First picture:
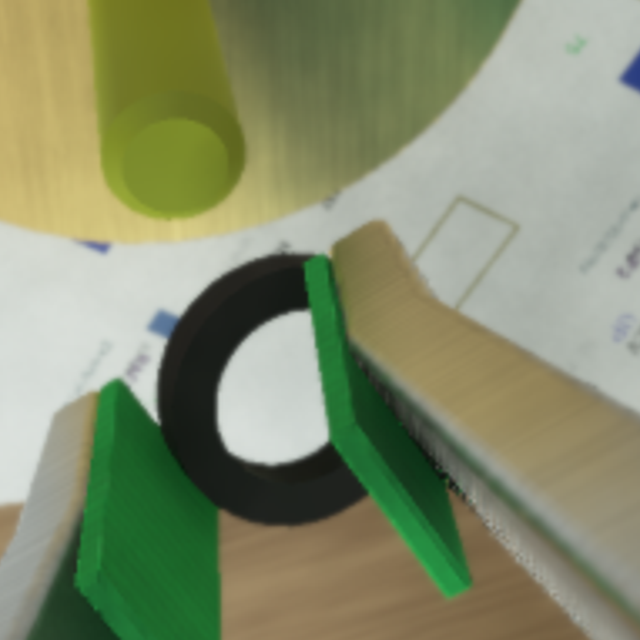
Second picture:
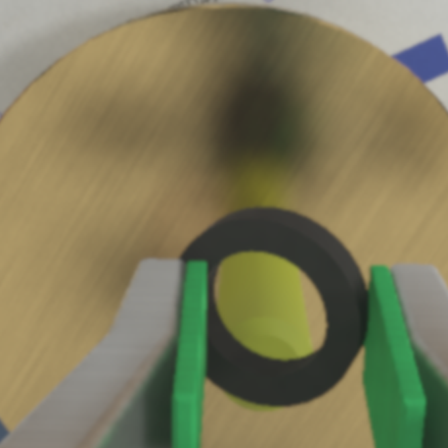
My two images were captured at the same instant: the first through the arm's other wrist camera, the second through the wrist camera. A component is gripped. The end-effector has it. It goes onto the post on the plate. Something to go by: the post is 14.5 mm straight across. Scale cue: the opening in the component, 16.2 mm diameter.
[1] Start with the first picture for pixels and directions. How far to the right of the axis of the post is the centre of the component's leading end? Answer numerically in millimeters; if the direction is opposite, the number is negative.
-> 5.8

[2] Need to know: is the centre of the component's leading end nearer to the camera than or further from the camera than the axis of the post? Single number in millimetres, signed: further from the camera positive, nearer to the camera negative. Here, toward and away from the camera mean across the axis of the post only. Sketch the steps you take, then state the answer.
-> The first picture: leading end at (281, 380), post at (175, 166)
The second picture: leading end at (275, 299), post at (264, 369)
Let g be the gap along the axis, d the offset away from the first picture's camera, and s the offset to the right in the first picture
s ≈ 5.8 mm
In the first picture it looks 21.1 mm out along the axis: 0.48 g + 0.87 d - 0.04 s = 21.1
In the second picture it looks -8.6 mm out along the axis: 0.36 g - 0.83 d - 0.43 s = -8.6
Solving: g = 17.4 mm, d = 14.9 mm
Answer: 14.9

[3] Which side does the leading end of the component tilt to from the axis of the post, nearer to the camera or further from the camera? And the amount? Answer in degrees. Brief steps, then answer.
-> Leading end at (281, 380)
10 mm back along its center line: (324, 416)
If it were straight, that would be at (297, 449)
The difference has a component of 21.5 px nearer to the camera
At about 9.02 px/mm, that's 21.5 / 9.02 = 2.4 mm
Its back end leans asin(2.4 / 10) = 14° that way, so its leading end points further from the camera
Answer: Further, 14°

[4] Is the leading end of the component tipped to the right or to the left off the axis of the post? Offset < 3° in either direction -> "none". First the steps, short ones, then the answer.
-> Leading end at (281, 380)
10 mm back along its center line: (324, 416)
If it were straight, that would be at (297, 449)
The difference has a component of 32.8 px to the right
At about 11.56 px/mm, that's 32.8 / 11.56 = 2.8 mm
Its back end leans asin(2.8 / 10) = 16° that way, so its leading end points to the left
Answer: Left
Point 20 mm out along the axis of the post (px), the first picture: (194, 277)
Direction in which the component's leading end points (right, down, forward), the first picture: [-0.32, -0.20, 0.93]
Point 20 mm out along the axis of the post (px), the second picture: (267, 428)
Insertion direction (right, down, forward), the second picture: [0.00, -0.20, 0.98]
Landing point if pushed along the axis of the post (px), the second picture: (271, 262)
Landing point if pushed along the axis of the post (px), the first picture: (257, 280)
